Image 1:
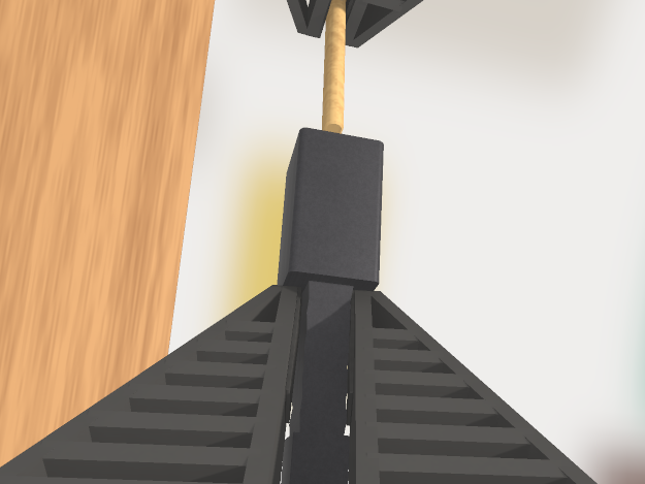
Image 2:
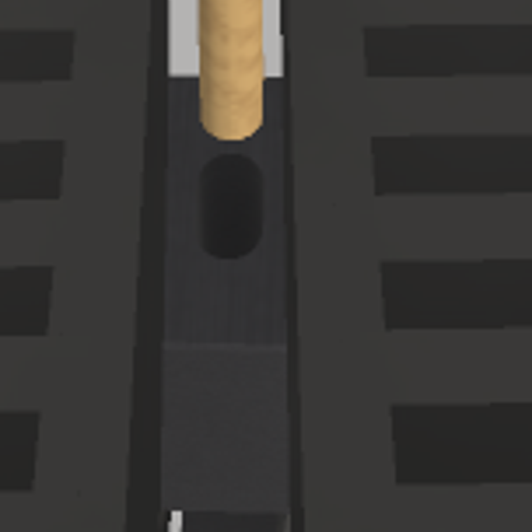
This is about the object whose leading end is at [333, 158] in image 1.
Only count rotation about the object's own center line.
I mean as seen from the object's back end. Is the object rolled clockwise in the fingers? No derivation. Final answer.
Yes
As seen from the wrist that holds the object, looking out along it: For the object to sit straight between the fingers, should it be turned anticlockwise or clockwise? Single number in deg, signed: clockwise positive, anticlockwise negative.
-11
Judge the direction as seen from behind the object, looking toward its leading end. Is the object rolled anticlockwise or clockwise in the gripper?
Clockwise
